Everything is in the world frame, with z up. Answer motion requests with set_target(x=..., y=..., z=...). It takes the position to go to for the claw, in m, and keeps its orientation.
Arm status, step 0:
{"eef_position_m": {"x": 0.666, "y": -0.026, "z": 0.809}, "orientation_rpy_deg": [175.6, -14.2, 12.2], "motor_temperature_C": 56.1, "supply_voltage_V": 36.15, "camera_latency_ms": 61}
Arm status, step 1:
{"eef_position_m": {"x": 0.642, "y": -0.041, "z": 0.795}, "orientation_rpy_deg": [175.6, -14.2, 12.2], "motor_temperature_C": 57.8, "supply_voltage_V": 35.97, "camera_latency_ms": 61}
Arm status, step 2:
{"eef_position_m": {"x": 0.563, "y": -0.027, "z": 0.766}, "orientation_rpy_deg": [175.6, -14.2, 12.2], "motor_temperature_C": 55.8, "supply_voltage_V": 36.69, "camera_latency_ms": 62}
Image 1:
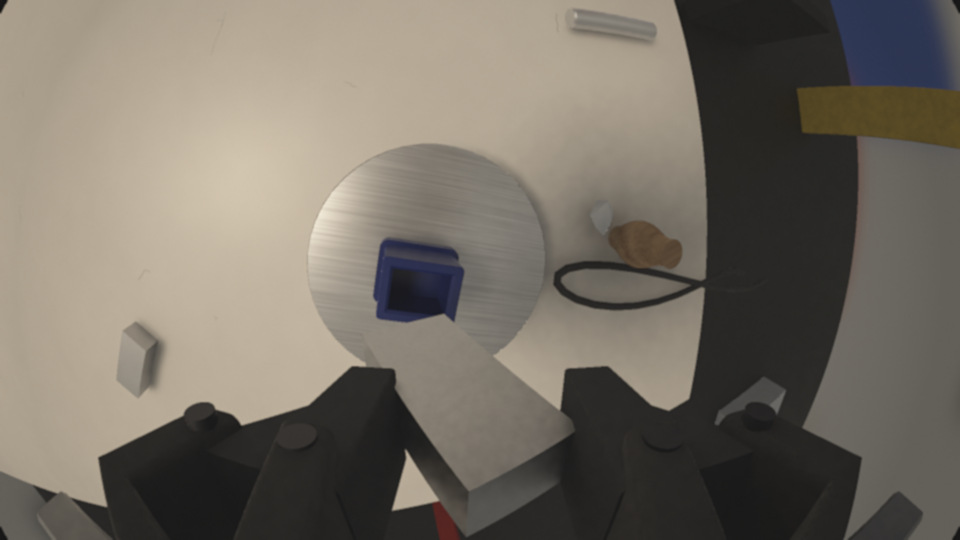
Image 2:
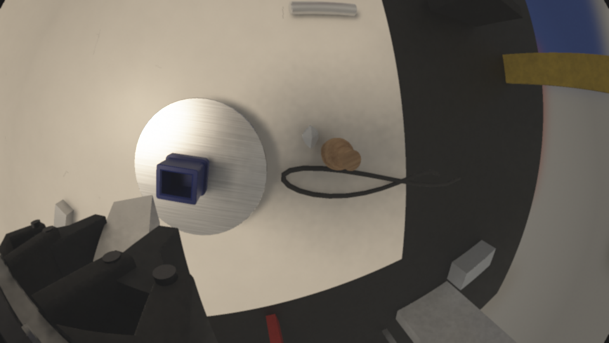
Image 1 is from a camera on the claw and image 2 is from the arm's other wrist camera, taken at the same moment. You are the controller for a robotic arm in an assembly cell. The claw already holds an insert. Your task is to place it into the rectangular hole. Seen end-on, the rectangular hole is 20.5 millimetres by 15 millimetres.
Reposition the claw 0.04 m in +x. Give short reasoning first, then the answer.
Now at {"x": 0.563, "y": -0.027, "z": 0.766}
Move by {"x": 0.040, "y": 0.000, "z": 0.000}
x: 0.563 + 0.040 = 0.603
y: -0.027 + 0.000 = -0.027
z: 0.766 + 0.000 = 0.766
=> set_target(x=0.603, y=-0.027, z=0.766)
